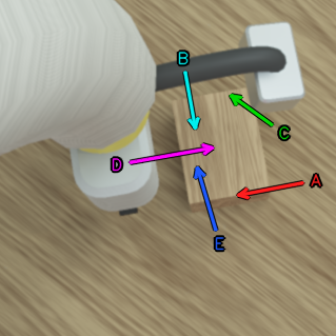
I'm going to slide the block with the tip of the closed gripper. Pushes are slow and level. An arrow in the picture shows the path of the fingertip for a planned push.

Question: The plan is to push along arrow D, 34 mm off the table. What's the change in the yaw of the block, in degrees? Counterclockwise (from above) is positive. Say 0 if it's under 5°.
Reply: 0
